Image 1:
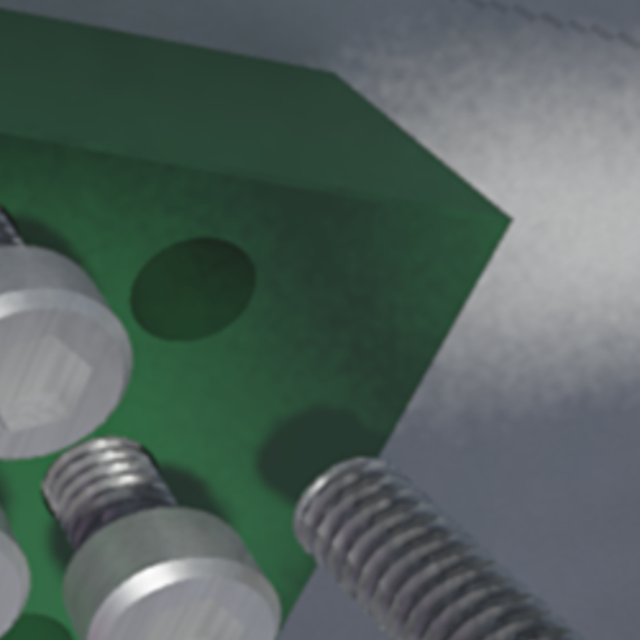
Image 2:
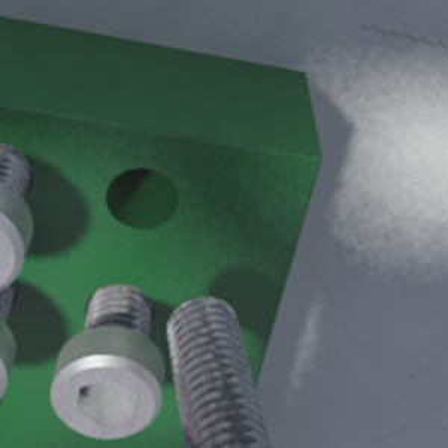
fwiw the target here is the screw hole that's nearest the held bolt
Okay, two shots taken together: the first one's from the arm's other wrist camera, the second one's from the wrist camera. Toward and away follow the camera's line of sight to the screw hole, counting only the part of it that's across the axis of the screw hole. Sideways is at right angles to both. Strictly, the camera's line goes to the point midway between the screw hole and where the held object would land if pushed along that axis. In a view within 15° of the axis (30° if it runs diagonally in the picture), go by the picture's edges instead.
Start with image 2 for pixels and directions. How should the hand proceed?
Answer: Swing the held bolt's rear end 9 degrees to the left, pivoting on its tip. Move the held bolt 8.0 mm to the left and 8.7 mm nearer to the camera. Then guide it straight in.
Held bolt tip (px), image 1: (344,503)
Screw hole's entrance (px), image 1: (192,290)
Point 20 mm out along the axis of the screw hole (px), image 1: (350,491)
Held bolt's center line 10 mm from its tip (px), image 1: (463,618)
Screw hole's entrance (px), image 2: (142,199)
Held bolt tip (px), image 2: (201,323)
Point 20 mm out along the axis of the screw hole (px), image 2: (124,316)
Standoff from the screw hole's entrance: 10.5 mm
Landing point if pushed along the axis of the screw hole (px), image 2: (203,263)
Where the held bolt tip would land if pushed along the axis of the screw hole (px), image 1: (265,400)
